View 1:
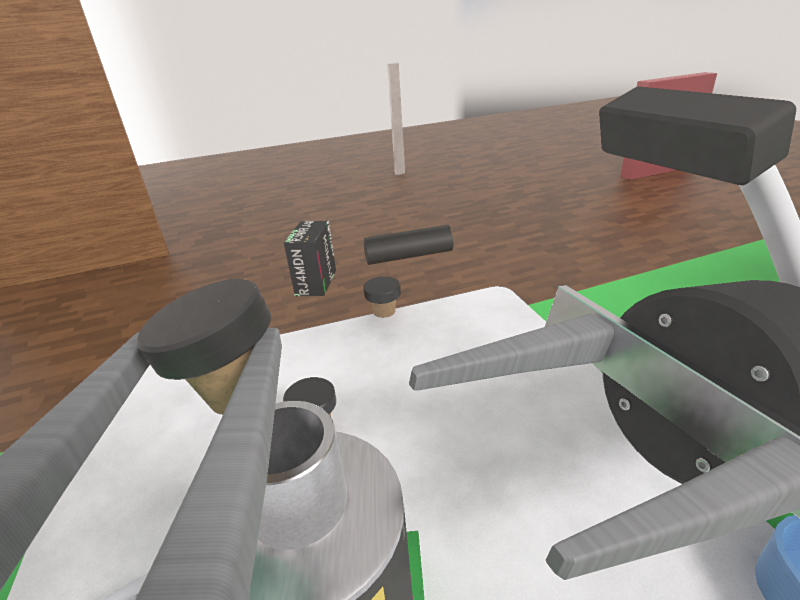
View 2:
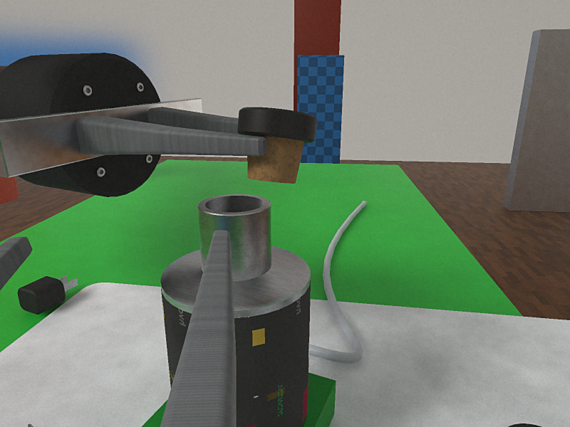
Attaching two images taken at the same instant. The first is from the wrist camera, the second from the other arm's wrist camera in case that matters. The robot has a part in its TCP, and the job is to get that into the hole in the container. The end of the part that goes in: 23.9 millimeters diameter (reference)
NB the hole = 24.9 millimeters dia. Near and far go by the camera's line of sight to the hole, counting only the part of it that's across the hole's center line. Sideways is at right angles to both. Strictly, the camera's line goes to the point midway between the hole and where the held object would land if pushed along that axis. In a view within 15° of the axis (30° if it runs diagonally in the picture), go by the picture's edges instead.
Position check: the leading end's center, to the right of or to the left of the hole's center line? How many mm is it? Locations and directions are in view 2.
right, 16.2 mm
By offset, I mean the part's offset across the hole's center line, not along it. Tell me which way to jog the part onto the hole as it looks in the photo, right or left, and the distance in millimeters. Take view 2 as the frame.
Left, 16.2 millimeters
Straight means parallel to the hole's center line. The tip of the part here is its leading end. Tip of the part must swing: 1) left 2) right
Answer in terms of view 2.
2
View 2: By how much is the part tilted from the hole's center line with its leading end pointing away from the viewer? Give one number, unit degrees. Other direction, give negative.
-10
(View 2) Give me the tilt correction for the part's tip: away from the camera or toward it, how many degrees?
Away from the camera, 10°
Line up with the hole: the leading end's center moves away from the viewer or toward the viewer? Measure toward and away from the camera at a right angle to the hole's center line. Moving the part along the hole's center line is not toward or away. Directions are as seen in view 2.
toward
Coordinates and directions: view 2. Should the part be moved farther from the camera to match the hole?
No
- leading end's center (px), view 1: (244, 388)
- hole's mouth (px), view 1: (280, 438)
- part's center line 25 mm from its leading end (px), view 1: (204, 321)
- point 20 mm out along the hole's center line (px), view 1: (265, 384)
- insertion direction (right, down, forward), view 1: [0.06, 0.86, 0.51]
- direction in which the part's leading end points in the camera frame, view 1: [0.28, 0.83, 0.49]
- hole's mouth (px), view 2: (234, 203)
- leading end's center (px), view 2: (271, 180)
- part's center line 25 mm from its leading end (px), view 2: (277, 122)
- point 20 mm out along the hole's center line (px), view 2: (232, 157)
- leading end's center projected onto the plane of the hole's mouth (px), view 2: (271, 200)
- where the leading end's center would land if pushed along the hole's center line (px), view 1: (251, 410)
